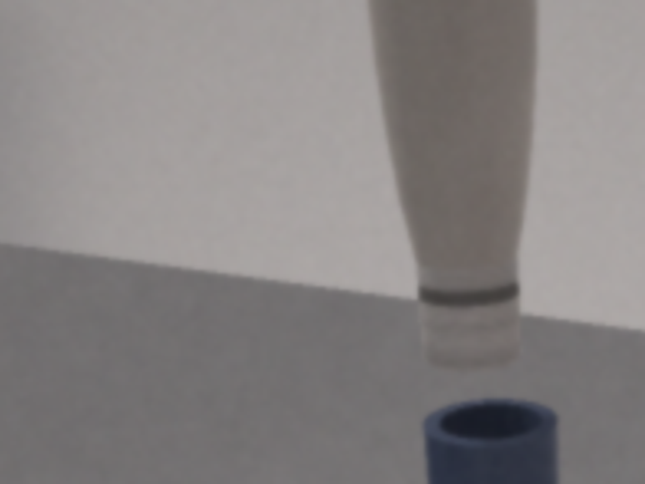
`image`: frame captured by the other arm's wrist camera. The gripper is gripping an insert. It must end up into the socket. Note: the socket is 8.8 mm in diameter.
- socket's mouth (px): x=490, y=420
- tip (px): x=472, y=358
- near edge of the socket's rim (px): x=491, y=439
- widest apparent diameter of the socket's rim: 103 px
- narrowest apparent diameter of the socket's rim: 36 px
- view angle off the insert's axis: 73 degrees
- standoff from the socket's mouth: 0.0055 m
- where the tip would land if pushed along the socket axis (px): x=475, y=421
